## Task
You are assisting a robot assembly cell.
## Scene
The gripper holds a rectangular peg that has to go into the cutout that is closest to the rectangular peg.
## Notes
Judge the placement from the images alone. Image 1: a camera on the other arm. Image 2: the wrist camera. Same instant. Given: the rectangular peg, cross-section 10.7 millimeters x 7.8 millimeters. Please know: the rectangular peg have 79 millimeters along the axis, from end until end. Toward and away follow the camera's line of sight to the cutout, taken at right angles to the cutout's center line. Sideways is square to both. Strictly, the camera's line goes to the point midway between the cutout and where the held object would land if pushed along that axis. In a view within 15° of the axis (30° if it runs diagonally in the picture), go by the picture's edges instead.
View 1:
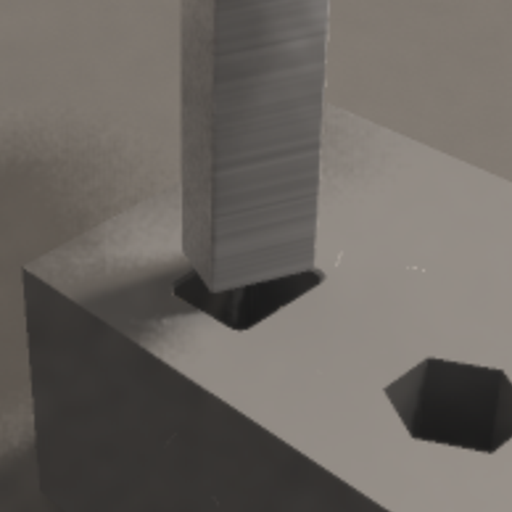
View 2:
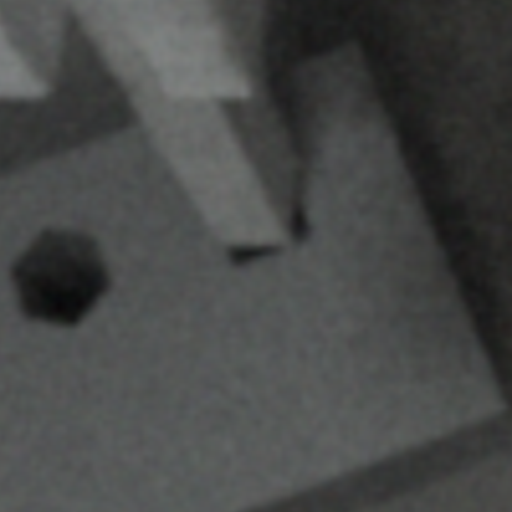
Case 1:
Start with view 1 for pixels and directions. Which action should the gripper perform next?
Roll the rectangular peg 23° counterclockwise, as seen from its top. Shift the rectangular peg 0.9 mm towards the camera. Then slide it straight in.
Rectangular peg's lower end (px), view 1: (247, 258)
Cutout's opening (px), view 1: (247, 282)
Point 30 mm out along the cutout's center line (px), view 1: (255, 1)
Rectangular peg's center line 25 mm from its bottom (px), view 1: (253, 26)
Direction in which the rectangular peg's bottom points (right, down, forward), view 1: [0.08, 0.84, 0.53]
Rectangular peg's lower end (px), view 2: (259, 199)
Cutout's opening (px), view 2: (254, 202)
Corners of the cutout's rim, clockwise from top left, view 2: (199, 169), (275, 140), (311, 235), (233, 265)
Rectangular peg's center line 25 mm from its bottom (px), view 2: (217, 119)
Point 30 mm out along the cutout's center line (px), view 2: (202, 105)
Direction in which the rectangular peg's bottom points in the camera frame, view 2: [-0.01, 0.40, 0.92]
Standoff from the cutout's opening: 2.1 mm
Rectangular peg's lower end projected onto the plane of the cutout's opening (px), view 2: (262, 205)
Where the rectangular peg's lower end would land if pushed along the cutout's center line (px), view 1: (246, 276)
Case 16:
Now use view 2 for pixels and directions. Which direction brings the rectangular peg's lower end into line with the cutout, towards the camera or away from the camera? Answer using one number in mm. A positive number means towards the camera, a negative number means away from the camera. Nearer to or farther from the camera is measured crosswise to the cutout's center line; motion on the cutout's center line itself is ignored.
-0.7
